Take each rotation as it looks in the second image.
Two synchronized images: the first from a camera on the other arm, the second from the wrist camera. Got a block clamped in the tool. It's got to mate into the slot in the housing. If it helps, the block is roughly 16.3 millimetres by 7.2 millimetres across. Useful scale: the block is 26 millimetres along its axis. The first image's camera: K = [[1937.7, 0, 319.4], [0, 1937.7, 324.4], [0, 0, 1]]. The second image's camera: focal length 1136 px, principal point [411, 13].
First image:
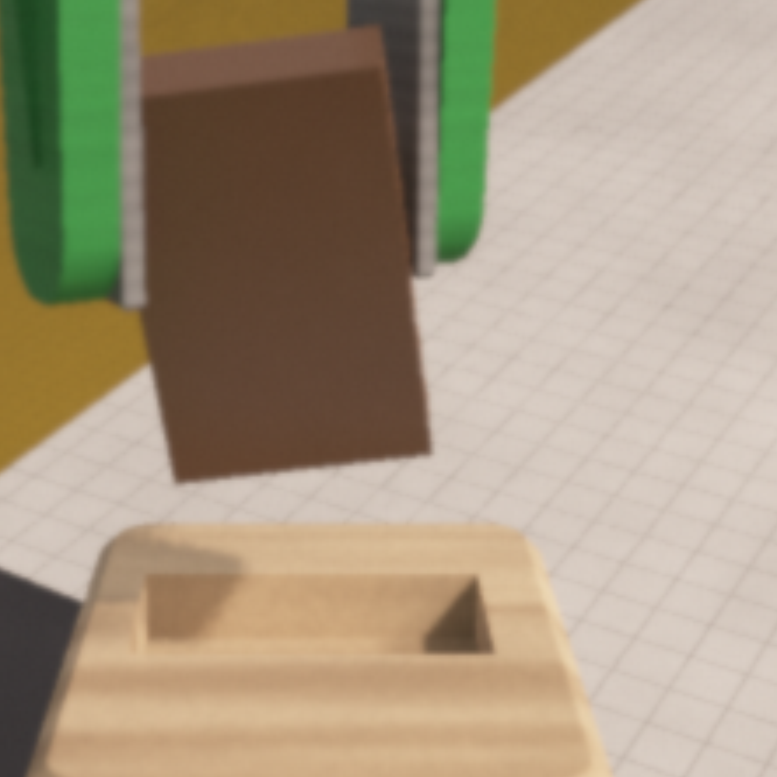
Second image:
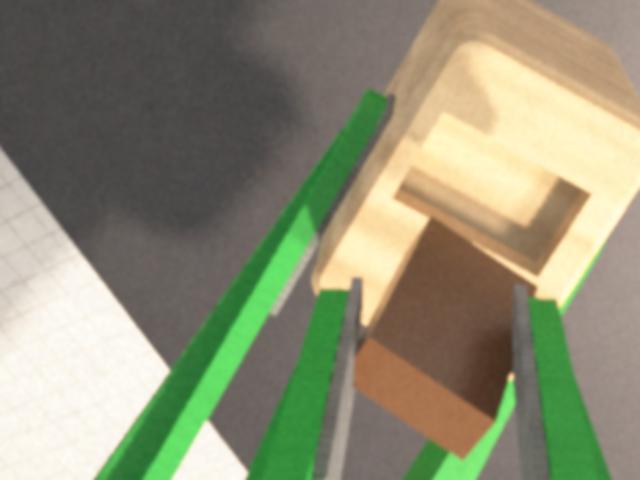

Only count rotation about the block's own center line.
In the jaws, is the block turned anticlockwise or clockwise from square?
clockwise
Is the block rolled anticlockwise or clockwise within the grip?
clockwise
